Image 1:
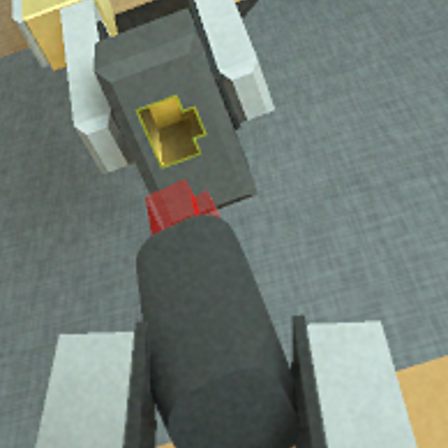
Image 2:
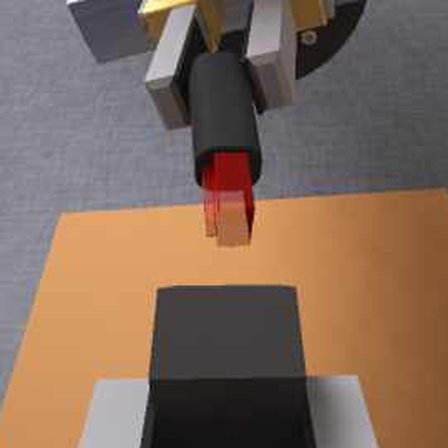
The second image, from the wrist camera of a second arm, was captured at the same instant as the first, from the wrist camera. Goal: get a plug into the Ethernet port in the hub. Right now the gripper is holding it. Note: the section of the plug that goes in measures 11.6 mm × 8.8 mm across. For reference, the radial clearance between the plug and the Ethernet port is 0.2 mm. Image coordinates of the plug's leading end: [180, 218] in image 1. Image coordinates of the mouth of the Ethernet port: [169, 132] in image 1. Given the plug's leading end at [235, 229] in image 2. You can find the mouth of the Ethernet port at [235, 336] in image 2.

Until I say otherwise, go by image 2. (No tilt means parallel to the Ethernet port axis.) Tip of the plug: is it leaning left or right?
Right.

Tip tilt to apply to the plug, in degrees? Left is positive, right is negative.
+4°

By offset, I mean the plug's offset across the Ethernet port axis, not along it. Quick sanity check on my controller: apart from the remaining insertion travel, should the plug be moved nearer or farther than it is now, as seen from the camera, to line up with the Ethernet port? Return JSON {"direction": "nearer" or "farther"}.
{"direction": "nearer"}

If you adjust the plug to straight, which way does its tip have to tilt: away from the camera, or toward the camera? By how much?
Toward the camera, 7 degrees

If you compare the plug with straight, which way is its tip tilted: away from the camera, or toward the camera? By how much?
Away from the camera, 7 degrees
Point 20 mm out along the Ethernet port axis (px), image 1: [177, 189]
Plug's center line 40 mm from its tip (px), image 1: [221, 376]
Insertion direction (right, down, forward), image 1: [-0.13, -0.38, 0.92]
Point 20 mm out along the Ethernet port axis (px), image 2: [233, 243]
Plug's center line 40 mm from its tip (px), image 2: [219, 93]
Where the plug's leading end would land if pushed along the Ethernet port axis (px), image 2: [238, 343]
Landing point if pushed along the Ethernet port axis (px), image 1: [170, 141]
